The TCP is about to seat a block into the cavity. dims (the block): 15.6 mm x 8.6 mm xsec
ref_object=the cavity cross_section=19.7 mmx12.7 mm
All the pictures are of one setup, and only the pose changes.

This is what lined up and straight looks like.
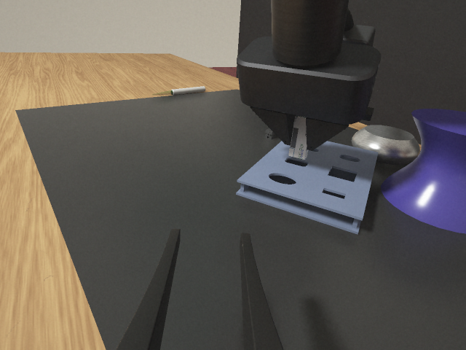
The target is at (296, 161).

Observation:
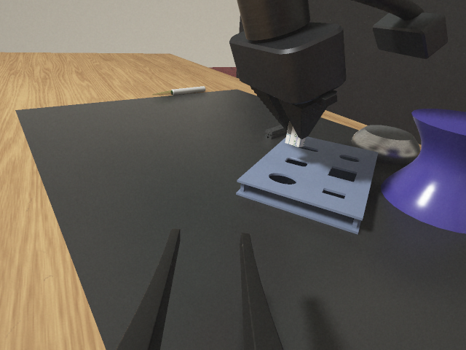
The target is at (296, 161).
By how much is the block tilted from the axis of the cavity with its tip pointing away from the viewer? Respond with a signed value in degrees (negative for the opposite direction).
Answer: -9
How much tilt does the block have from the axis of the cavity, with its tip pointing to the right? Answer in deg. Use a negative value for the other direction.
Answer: -2
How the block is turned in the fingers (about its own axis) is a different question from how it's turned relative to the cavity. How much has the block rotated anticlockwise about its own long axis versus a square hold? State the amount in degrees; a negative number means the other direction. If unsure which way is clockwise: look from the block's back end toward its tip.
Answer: +18

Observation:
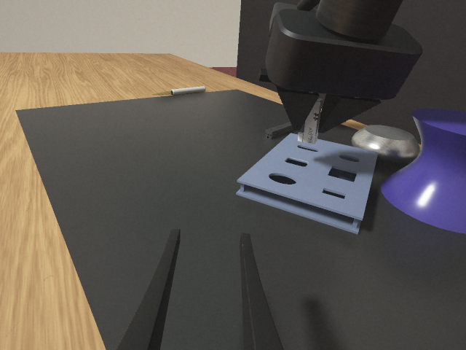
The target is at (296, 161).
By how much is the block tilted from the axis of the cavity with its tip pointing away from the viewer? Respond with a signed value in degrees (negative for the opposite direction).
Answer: +5
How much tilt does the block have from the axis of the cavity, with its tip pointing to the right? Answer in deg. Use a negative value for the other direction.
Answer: +4
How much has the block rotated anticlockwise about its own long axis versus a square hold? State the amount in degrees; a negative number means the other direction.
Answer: -31

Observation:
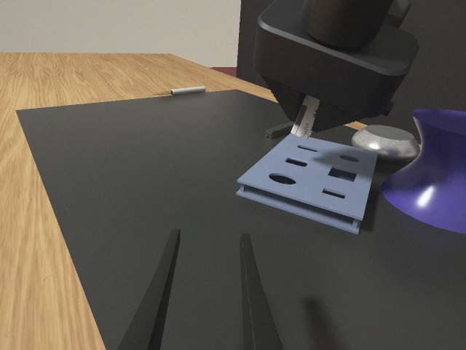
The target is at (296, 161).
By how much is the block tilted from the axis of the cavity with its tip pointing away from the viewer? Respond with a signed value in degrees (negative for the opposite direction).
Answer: +8
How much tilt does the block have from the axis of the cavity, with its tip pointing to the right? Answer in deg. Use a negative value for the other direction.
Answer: -12
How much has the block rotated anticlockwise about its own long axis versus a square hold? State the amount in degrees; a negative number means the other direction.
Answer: 0

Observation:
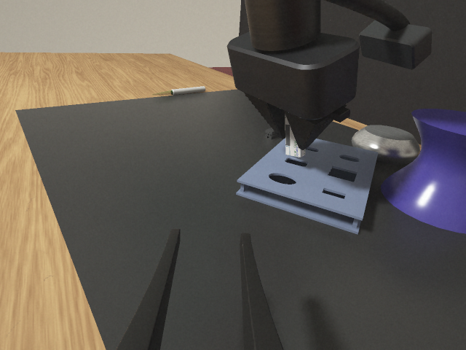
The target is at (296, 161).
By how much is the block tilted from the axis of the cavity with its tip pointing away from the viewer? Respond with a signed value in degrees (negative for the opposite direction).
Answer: -2
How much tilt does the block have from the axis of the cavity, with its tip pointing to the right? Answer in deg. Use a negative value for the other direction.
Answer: +10
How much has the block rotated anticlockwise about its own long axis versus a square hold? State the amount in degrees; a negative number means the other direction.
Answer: +13

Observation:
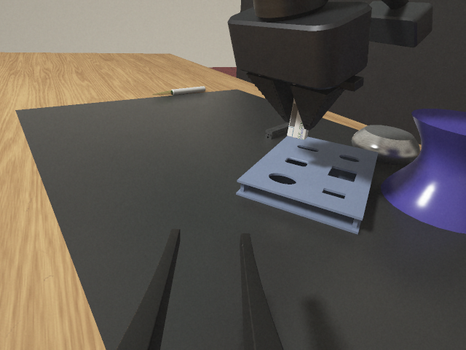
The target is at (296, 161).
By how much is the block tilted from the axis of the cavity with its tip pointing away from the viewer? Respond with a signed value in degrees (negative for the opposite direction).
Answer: -2
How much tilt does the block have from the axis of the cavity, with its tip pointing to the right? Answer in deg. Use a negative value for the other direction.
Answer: -1
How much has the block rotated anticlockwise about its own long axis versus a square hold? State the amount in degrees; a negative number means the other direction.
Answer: +25

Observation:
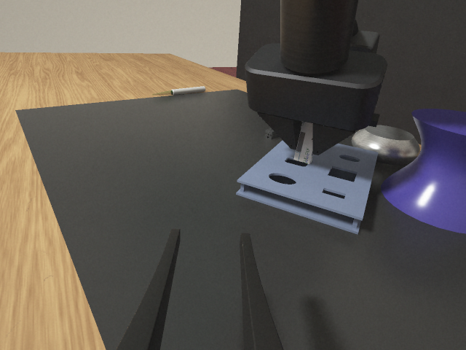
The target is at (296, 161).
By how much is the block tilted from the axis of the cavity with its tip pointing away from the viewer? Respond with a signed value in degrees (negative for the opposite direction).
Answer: -4
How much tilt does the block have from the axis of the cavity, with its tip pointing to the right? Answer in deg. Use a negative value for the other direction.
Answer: -3

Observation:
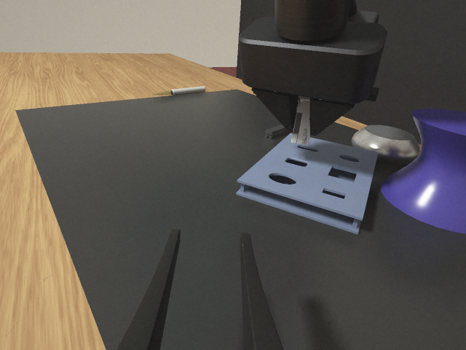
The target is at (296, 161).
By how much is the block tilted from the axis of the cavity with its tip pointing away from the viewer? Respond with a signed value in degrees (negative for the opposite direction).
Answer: -1
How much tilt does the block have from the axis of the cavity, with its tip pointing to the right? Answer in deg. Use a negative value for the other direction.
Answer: 0
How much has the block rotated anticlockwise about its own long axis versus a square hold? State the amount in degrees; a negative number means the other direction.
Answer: +15
